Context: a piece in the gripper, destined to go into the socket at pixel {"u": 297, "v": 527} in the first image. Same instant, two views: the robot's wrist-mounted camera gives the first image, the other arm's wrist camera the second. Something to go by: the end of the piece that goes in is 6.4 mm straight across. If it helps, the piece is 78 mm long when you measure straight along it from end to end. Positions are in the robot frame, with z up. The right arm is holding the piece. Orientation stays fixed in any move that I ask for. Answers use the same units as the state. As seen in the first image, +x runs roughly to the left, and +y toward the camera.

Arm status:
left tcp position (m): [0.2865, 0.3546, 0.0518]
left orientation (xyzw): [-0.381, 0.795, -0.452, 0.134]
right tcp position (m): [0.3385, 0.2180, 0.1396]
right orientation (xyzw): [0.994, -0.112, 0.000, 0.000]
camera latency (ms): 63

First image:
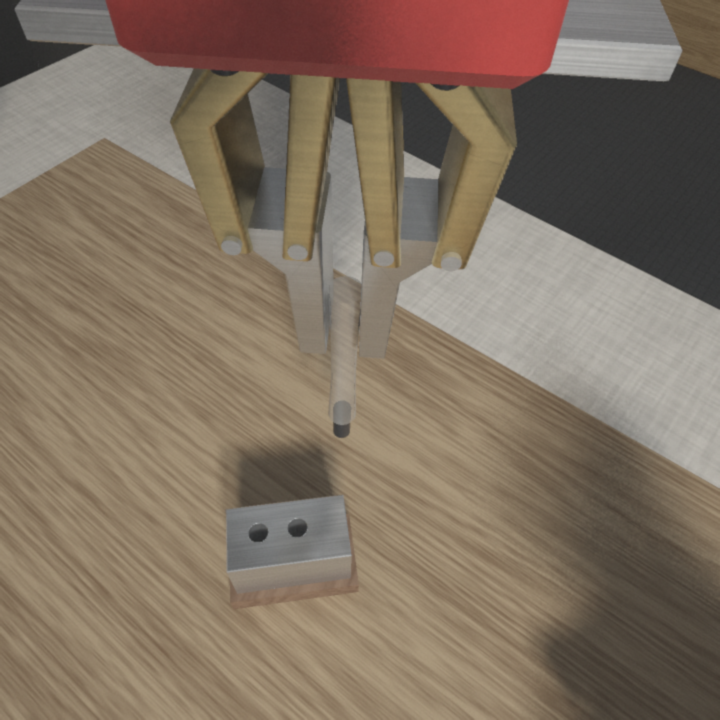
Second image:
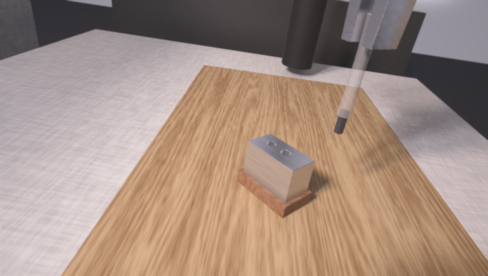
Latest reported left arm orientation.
[-0.381, 0.795, -0.452, 0.134]
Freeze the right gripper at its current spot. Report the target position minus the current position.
[0.0000, 0.0000, 0.0000]
